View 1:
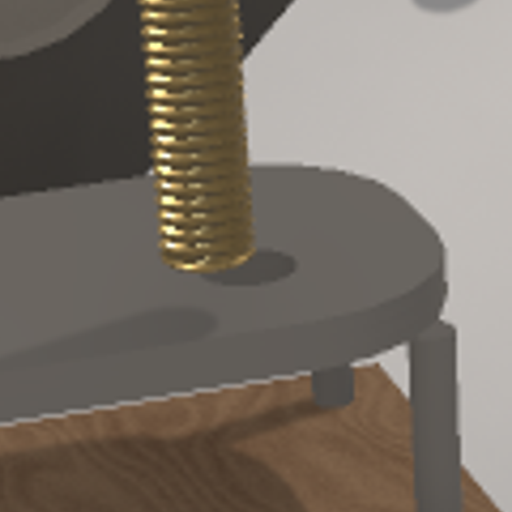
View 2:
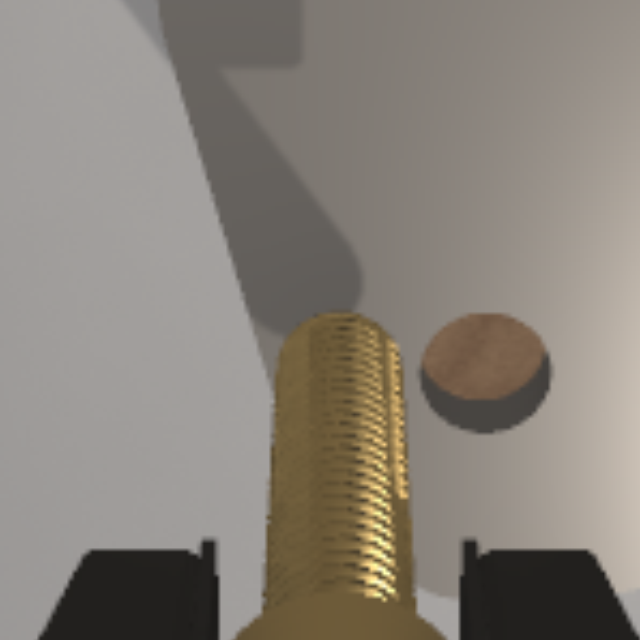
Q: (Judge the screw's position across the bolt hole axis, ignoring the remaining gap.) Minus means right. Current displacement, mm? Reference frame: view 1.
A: 4.0 mm

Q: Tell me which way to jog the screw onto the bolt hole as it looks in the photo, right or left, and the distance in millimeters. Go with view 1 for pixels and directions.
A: Right, 4.0 millimeters

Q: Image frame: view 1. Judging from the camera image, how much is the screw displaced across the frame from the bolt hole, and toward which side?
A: 4.0 mm toward the left

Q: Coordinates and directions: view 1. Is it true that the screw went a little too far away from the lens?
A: No

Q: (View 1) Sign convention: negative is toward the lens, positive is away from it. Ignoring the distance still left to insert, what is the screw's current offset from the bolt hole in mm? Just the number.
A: -11.5

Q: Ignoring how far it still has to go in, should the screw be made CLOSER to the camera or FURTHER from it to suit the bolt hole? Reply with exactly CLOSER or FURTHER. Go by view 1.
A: FURTHER
